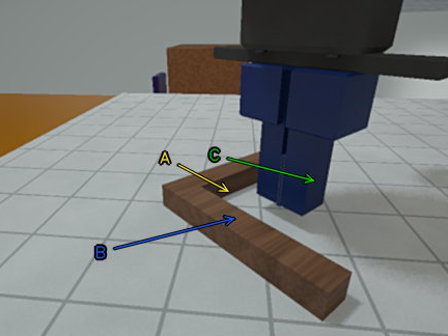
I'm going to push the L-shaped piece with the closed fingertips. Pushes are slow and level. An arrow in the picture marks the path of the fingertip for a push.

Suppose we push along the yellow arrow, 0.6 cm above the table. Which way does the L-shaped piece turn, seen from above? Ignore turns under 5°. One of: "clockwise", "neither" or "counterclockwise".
neither
